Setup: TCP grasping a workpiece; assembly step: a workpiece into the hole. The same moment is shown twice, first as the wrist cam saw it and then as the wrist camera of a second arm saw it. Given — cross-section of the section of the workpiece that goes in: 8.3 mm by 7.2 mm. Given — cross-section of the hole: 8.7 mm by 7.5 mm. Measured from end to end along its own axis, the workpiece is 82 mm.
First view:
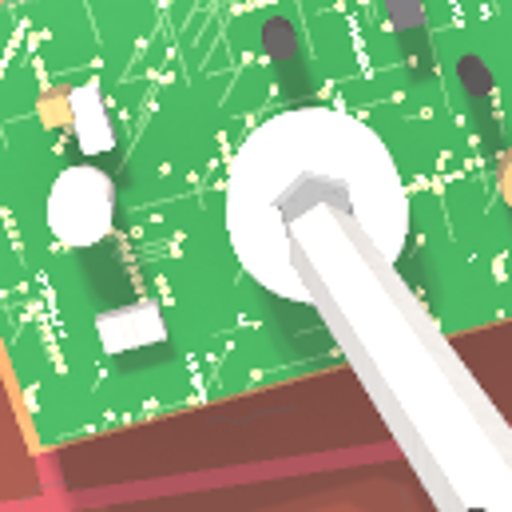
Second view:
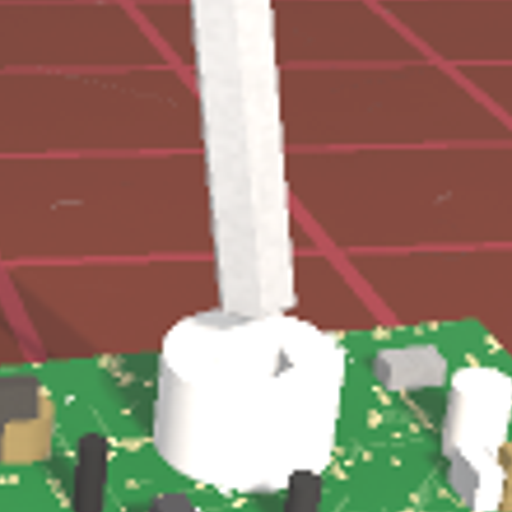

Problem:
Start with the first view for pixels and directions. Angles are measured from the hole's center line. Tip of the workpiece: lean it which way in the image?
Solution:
Right
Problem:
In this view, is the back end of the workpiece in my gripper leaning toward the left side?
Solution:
No
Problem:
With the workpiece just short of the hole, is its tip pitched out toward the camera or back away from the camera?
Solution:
Out toward the camera
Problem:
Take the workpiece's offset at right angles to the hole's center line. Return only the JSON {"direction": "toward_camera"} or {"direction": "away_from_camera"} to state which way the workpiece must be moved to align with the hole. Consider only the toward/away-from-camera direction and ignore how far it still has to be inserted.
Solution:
{"direction": "toward_camera"}
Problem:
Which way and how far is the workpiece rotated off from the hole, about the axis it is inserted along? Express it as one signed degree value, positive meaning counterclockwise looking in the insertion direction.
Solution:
-14°
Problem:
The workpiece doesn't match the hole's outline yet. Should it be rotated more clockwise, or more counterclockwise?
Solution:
It should be rotated more counterclockwise.
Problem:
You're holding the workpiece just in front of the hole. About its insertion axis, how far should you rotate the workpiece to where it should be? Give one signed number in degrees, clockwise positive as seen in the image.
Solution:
-14°
